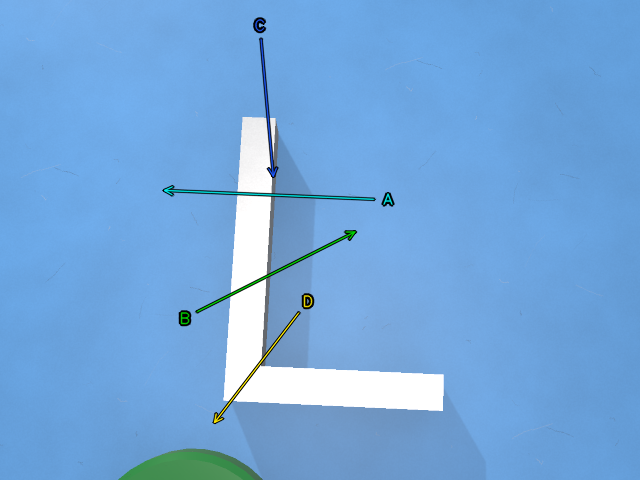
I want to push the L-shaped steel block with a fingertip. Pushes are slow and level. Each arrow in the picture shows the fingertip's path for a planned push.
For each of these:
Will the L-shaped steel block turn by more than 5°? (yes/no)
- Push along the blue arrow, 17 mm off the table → no
